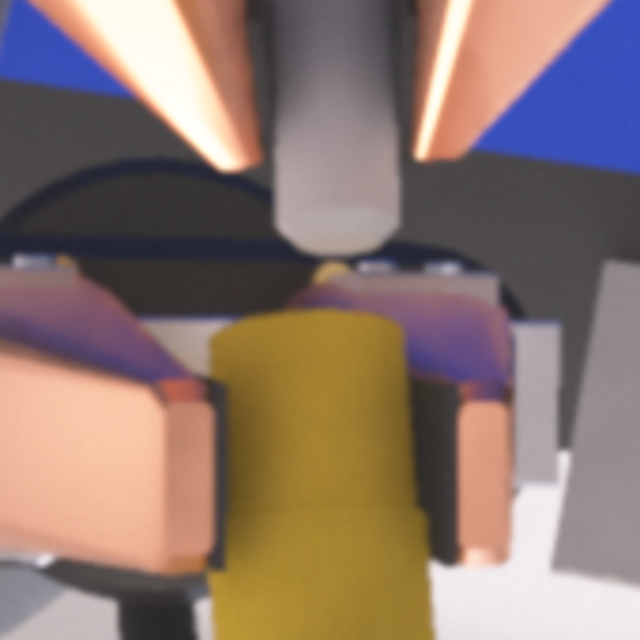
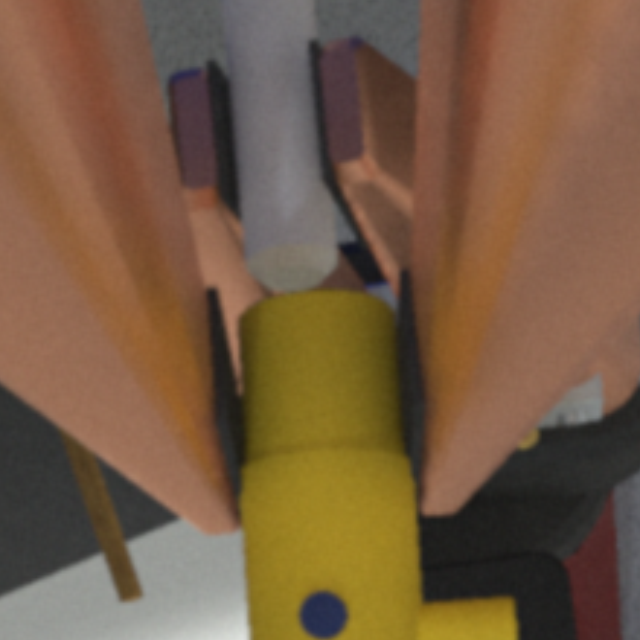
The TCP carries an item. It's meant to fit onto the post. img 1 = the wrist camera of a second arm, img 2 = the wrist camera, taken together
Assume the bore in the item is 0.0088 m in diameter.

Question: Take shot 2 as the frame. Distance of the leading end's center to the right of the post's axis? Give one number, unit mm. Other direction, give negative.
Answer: 1.7
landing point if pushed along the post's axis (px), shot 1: [303, 259]
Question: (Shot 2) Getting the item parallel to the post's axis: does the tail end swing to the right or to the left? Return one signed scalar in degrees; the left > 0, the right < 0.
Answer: -2
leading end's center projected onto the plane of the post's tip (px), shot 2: [310, 256]
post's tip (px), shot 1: [339, 243]
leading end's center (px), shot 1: [305, 333]
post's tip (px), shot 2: [293, 279]
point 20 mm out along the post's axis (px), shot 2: [313, 492]
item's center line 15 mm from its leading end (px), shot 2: [326, 485]
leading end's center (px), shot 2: [316, 316]
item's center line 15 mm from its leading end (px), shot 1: [318, 541]
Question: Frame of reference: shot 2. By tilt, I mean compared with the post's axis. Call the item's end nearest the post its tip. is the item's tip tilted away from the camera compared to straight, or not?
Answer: no
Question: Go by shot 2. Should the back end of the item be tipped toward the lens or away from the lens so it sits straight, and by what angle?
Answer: Toward the lens, 2°
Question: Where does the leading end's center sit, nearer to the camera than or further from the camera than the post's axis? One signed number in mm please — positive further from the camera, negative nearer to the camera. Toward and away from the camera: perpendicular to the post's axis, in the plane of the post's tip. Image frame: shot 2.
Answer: -4.5
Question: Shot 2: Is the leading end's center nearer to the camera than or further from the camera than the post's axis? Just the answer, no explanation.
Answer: nearer
